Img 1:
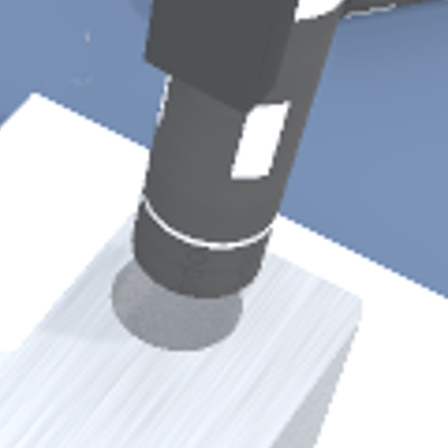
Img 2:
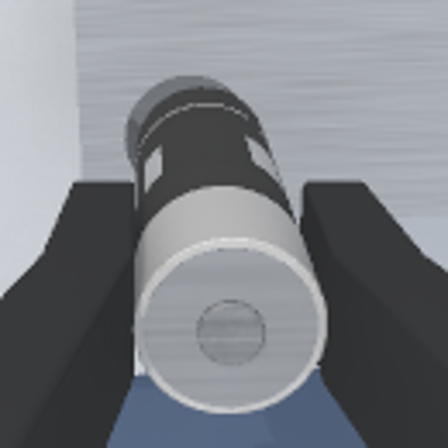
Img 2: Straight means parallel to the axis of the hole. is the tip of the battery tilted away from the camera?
yes

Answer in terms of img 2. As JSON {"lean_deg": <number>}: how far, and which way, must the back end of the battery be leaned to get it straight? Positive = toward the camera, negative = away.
{"lean_deg": -2}

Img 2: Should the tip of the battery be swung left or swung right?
It should be swung left.

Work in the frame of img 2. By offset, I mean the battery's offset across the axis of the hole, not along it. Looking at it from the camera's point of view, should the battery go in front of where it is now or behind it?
behind

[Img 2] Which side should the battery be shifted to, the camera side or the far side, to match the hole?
The far side, 1.6 mm.

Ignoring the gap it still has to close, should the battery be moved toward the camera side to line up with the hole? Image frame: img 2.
No

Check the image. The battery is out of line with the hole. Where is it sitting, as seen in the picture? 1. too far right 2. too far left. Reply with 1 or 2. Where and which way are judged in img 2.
1
